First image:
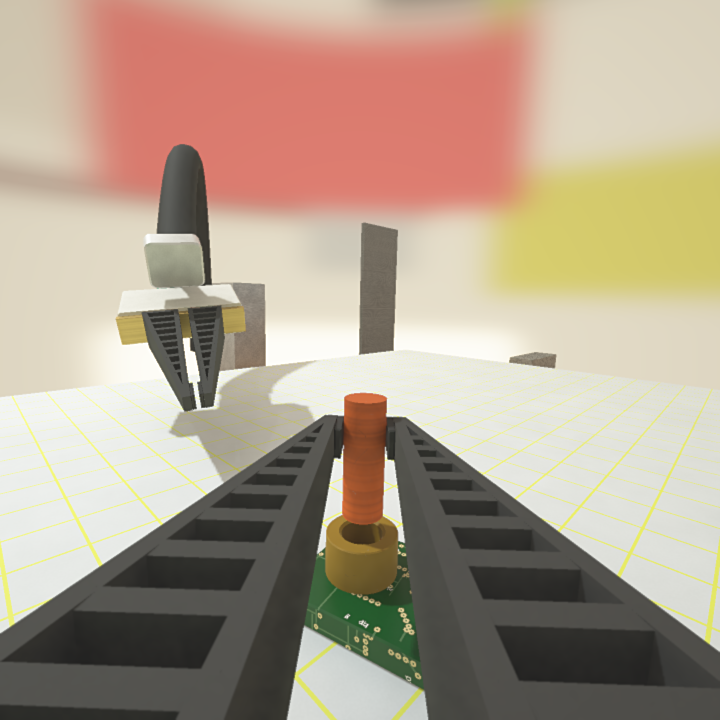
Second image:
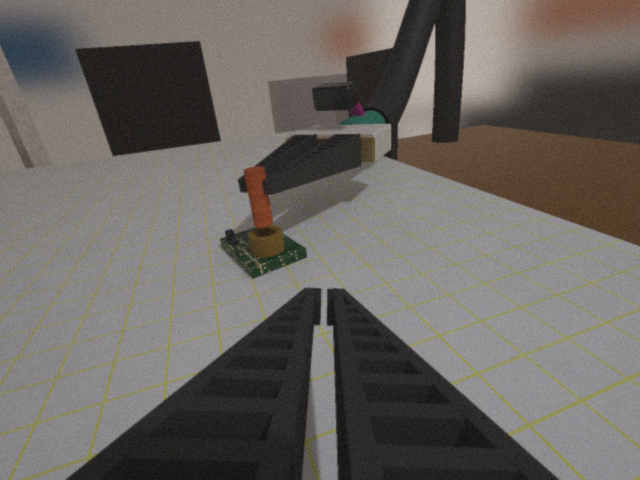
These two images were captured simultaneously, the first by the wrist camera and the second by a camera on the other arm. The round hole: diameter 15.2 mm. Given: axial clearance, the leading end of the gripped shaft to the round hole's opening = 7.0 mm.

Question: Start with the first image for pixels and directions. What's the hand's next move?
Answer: It's lined up and straight, so guide it straight in.
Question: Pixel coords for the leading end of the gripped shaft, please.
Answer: [362, 512]
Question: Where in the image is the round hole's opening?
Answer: [362, 530]
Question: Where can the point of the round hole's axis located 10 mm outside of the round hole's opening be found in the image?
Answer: [362, 505]
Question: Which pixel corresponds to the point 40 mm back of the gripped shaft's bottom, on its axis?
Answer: [365, 406]
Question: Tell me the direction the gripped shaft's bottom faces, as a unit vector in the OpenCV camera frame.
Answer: [-0.02, 0.99, 0.15]
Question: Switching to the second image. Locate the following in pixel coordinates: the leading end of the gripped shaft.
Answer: [263, 223]
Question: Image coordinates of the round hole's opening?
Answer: [265, 232]
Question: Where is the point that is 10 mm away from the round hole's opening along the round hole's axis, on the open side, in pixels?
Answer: [263, 220]
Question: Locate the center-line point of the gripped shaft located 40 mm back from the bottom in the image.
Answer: [254, 173]
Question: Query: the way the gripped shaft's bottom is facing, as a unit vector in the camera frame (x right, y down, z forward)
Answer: [0.09, 0.90, 0.43]
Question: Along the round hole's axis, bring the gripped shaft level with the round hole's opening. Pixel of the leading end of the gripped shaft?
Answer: [265, 232]
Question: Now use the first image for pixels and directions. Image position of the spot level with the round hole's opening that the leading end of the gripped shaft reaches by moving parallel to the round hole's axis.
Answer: [362, 530]
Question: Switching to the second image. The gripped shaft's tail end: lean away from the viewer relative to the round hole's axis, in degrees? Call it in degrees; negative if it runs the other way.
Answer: 0
